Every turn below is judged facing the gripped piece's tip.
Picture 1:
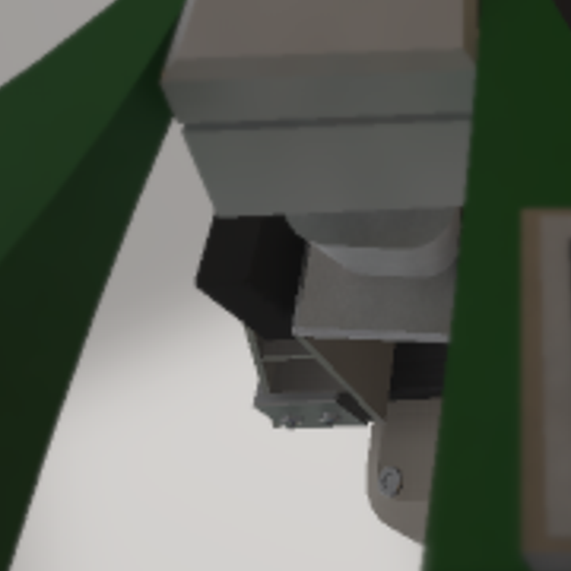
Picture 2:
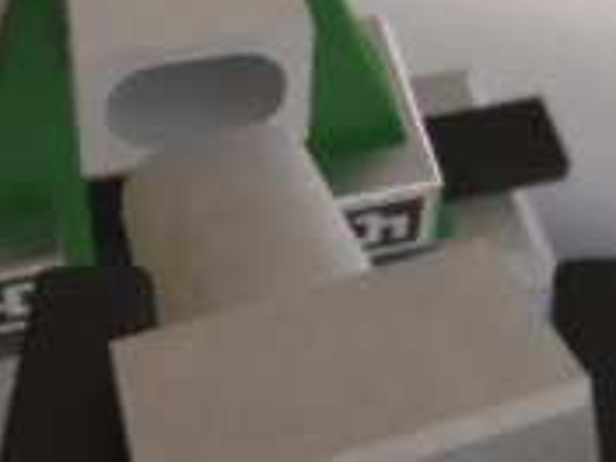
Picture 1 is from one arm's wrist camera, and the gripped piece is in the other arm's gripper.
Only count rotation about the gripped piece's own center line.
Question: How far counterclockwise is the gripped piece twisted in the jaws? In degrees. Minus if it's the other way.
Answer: -5
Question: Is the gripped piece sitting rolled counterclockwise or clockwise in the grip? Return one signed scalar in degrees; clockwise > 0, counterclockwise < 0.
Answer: +5
